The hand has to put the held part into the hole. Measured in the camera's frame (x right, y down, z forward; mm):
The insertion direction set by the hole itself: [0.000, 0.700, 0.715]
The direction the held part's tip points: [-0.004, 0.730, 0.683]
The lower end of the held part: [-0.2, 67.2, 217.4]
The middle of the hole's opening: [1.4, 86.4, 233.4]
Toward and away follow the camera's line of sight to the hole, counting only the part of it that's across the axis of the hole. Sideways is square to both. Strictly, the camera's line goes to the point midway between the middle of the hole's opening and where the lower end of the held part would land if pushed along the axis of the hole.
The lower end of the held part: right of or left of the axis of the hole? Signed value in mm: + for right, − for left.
-2

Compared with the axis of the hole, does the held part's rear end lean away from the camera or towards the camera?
Away

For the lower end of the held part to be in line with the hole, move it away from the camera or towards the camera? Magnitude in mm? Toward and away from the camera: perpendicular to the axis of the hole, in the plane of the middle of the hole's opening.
2 mm towards
